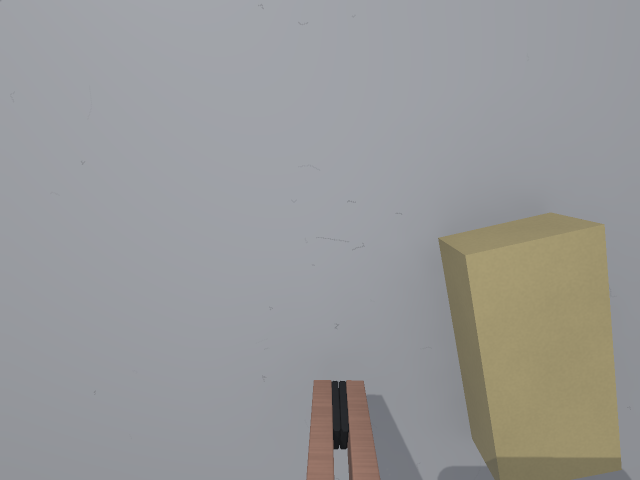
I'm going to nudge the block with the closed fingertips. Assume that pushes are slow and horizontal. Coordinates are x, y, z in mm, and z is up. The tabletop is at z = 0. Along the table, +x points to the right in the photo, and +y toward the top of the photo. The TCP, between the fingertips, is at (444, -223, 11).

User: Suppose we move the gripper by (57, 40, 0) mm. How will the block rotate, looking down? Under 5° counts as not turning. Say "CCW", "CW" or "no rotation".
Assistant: CW

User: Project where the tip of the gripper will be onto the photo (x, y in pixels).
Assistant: (549, 258)

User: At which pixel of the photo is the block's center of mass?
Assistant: (526, 350)

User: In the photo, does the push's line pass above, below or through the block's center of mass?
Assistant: Above it

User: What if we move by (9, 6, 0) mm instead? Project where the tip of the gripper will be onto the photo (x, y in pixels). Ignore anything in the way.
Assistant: (368, 373)

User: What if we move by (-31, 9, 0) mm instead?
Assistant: (229, 362)

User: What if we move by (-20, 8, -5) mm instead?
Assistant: (271, 357)

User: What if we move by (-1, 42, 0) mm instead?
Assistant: (334, 251)

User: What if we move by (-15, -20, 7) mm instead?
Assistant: (285, 468)

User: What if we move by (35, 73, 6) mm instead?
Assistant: (492, 128)
